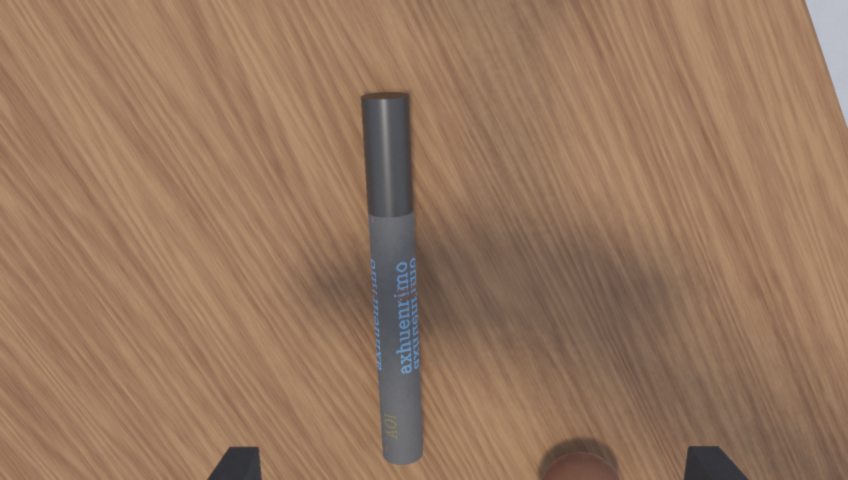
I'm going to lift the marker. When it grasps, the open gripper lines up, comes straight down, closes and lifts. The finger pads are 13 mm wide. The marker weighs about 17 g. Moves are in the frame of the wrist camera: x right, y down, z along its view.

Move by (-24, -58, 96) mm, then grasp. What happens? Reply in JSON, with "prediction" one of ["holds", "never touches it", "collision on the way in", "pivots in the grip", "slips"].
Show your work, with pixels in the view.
Open fingertips: (251, 222) and (525, 221)
Their height above the table: 6 mm
Way in: clear.
The fingers overlap it by 10 mm from their tips.
Width at the pads: 15 mm
Once gripped, the pads press on it head-on.
Weight: about 17 g
Center of mass: (394, 288), 27 mm horizontally from the middle of where it's gripped
The pads can hold that.
Answer: {"prediction": "holds"}
